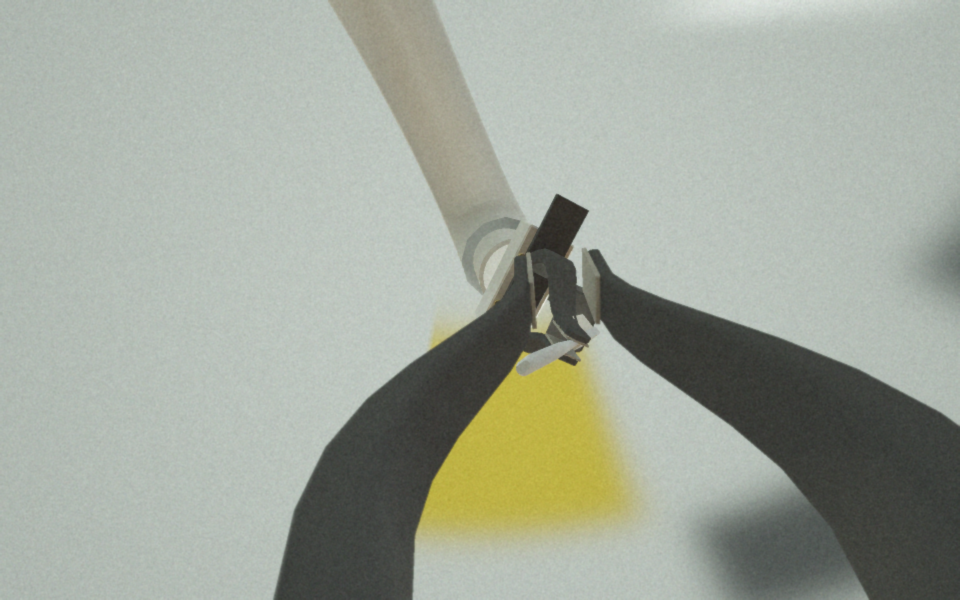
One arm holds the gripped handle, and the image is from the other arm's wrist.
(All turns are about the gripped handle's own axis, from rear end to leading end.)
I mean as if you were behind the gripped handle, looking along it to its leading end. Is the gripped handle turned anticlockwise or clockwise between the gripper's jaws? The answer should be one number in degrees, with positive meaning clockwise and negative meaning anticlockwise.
-22

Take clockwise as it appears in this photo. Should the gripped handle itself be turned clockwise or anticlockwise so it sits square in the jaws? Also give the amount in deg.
22° anticlockwise
